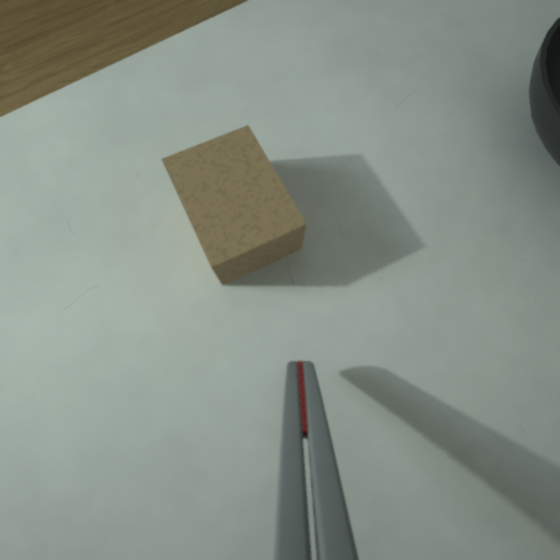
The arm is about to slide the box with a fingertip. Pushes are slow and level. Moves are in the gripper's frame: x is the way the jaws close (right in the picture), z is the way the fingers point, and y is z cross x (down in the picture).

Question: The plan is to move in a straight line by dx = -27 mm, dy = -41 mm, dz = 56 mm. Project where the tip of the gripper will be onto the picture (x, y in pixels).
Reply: [244, 225]

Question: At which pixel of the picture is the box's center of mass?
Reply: [235, 206]

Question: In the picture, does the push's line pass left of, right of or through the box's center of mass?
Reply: Through it

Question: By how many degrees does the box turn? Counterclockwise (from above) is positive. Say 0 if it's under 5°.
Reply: 0

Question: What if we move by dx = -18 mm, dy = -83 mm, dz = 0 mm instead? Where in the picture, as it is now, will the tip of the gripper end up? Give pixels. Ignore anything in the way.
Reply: [249, 180]
